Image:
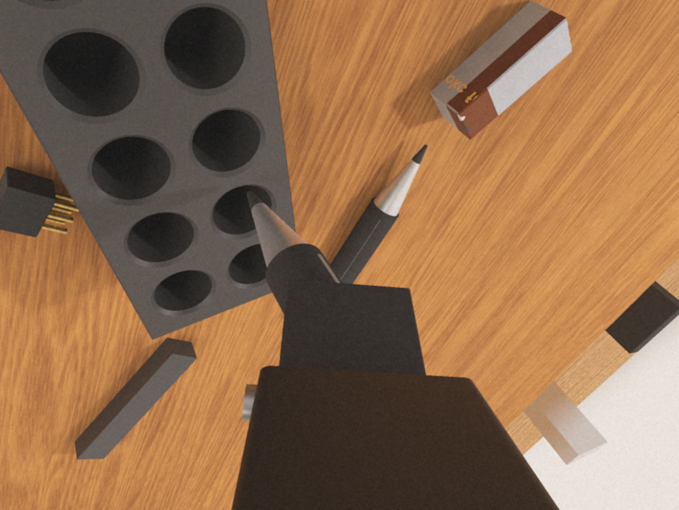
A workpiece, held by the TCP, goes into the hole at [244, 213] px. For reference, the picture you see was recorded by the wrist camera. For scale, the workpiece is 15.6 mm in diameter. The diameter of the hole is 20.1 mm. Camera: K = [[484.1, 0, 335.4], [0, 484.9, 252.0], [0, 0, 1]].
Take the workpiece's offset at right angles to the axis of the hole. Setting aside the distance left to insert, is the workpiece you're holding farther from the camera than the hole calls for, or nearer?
Nearer
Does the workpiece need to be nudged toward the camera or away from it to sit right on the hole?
Away from it
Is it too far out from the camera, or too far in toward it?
Too far in toward the camera, 12.1 mm.
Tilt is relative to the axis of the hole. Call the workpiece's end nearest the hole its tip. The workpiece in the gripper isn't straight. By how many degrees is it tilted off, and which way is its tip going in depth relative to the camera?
3°, tip away from the camera
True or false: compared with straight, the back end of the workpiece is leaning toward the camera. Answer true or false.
true
